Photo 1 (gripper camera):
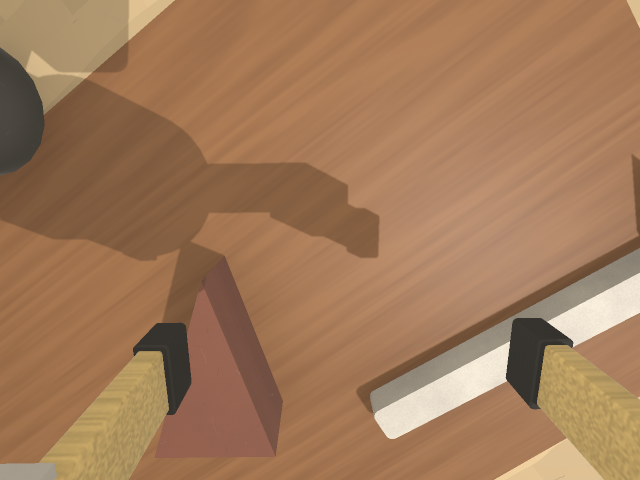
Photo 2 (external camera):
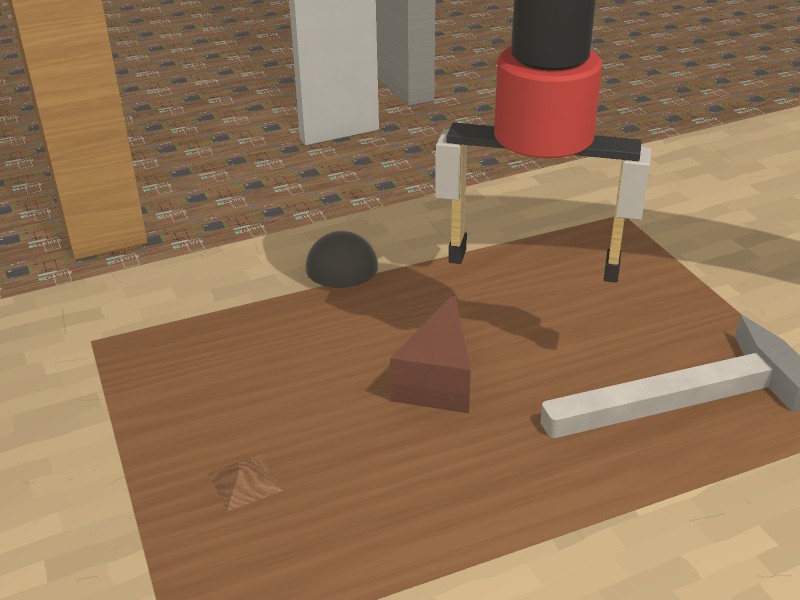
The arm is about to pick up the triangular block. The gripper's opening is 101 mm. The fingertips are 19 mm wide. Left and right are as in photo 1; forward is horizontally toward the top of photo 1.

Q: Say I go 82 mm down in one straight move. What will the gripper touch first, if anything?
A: The triangular block
